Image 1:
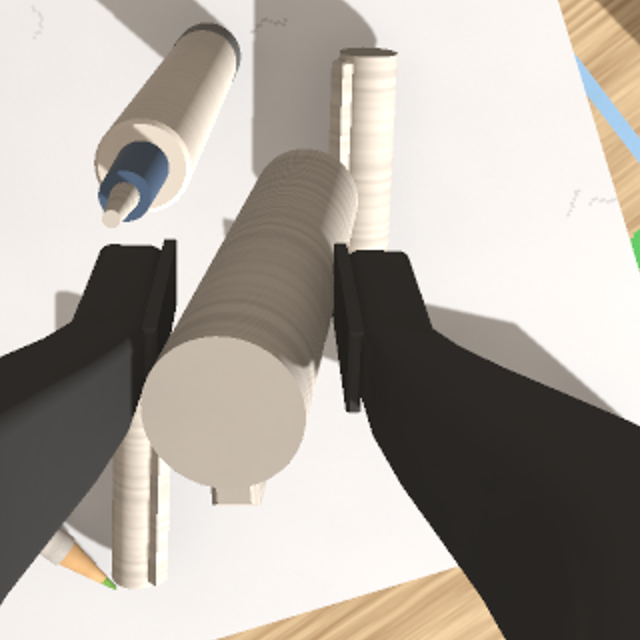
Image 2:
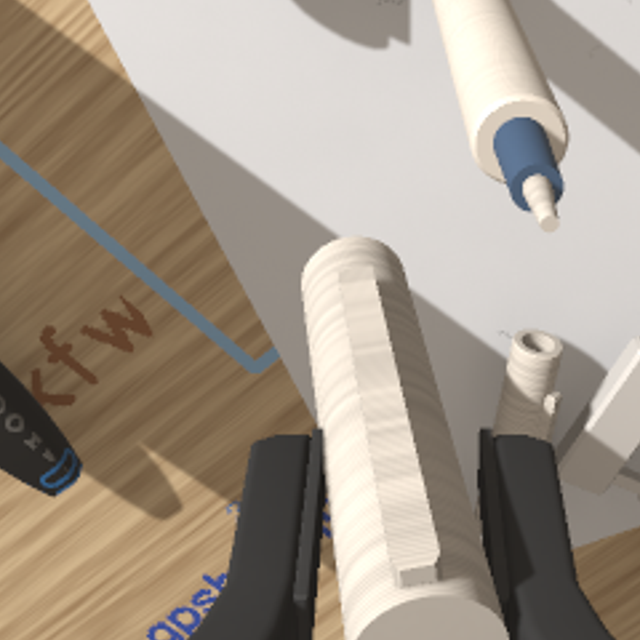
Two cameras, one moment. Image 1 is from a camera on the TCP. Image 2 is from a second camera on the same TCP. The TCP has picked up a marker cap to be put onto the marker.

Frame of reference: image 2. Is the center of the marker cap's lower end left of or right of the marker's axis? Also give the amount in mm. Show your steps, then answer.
Leading end at x=353, y=280, marker at x=549, y=224
Gap along the axis ≈ 3.7 mm
Pushed straight on, it lands at x=352, y=264
Its miss has a component of 201.1 px left
Scale that way ≈ 8.87 px/mm
Offset = 201.1 / 8.87 = 22.7 mm
Answer: left, 22.7 mm

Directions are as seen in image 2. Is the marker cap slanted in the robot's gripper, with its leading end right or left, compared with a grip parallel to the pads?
left

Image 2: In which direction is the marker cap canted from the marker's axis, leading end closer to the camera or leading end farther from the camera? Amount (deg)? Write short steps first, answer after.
If it were straight, the marker cap would be seen about 30° from end-on
It's seen about 31° from end-on
Its rear end leans 31 - 30 = 1° farther from the camera, so its leading end points closer to the camera
Answer: closer, 1°

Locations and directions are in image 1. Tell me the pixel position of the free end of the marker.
x=111, y=219

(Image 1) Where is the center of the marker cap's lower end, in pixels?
x=306, y=198

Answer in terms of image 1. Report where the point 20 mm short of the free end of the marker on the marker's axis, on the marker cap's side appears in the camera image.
x=74, y=280

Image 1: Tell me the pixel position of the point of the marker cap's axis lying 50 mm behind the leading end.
x=228, y=398

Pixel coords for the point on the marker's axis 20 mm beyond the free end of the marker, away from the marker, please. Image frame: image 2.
x=584, y=320

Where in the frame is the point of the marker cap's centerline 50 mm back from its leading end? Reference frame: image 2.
x=424, y=631

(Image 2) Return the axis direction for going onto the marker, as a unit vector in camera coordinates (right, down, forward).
[-0.05, -0.42, 0.91]

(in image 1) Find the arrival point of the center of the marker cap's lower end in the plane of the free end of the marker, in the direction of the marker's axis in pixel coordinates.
x=307, y=189
